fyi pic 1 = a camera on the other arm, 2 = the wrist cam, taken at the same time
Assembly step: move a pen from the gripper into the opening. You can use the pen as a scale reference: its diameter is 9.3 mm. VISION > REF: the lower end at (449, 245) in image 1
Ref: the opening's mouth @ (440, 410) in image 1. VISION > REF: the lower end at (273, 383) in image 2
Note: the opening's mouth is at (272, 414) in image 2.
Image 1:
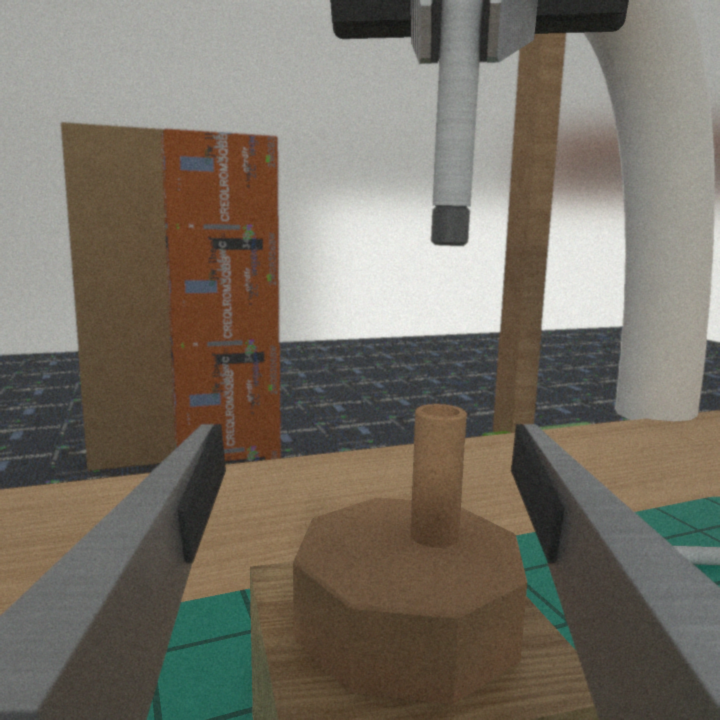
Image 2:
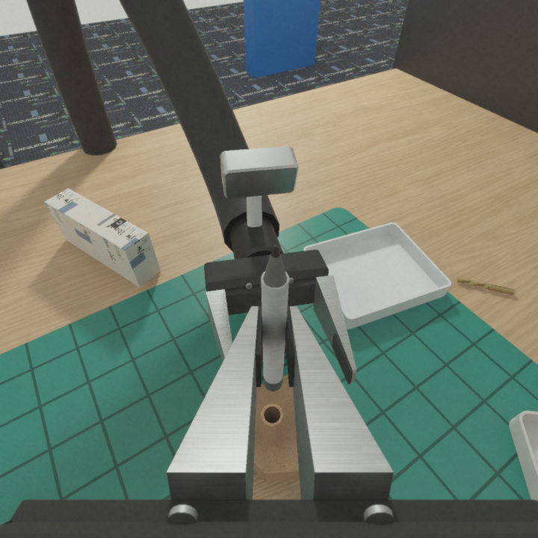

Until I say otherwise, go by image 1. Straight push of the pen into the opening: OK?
Yes. It's lined up and straight, so push it straight in.
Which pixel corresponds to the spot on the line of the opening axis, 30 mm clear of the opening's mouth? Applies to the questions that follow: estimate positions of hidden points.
(446, 296)
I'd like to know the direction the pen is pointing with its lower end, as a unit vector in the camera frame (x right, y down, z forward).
[-0.03, 0.98, 0.21]
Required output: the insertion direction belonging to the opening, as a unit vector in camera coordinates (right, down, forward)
[-0.02, 0.98, 0.21]
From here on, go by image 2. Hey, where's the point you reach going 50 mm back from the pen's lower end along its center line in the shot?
(274, 328)
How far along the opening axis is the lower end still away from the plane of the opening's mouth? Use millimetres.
42.7 mm
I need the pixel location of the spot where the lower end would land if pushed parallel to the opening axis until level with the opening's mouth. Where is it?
(272, 414)
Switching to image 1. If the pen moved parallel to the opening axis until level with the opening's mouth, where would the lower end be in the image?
(441, 411)
